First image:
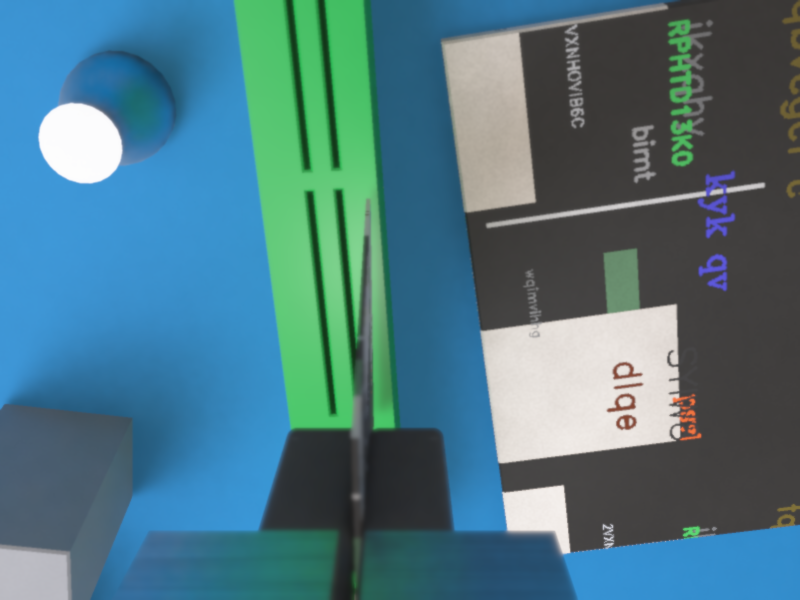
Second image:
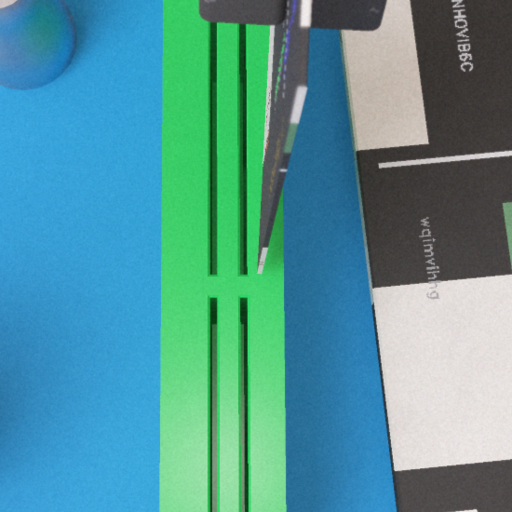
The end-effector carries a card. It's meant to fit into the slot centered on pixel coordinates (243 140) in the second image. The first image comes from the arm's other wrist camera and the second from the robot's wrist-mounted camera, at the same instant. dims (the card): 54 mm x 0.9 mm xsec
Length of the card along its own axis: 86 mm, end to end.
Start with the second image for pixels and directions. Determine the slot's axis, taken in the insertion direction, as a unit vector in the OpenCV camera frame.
[-0.01, 0.12, 0.99]
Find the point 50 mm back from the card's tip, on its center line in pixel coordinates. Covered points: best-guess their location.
[286, 13]
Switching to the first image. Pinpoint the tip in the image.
[370, 316]
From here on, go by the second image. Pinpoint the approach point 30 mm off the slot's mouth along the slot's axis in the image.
[247, 77]
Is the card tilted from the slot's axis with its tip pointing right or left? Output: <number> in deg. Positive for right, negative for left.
-1
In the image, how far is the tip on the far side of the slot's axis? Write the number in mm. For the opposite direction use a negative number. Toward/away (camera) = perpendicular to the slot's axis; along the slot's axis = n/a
-0.5
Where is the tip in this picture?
[266, 140]
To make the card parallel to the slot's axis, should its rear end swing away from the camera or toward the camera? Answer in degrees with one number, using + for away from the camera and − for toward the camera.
-1
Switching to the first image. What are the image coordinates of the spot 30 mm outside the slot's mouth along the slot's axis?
[341, 380]
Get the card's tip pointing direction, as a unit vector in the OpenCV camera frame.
[-0.01, -0.43, 0.90]
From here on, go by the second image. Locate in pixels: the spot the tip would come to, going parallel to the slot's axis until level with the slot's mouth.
[265, 145]
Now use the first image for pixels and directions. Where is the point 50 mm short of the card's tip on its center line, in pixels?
[365, 451]
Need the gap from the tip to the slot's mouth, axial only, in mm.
2.7 mm
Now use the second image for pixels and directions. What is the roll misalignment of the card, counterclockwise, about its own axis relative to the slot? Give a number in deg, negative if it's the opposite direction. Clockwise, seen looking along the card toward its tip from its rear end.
-3
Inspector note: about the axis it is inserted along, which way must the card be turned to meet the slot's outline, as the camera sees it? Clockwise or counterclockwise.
counterclockwise
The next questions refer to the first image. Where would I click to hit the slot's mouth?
[349, 308]
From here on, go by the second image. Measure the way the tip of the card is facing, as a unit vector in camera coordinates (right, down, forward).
[-0.02, 0.13, 0.99]
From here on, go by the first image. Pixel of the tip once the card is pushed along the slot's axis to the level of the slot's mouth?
[370, 311]
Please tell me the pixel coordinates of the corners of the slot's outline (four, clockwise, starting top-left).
[335, 194], [342, 194], [362, 410], [356, 410]
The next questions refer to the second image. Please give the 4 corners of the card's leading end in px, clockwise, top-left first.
[270, 18], [275, 18], [261, 267], [257, 266]
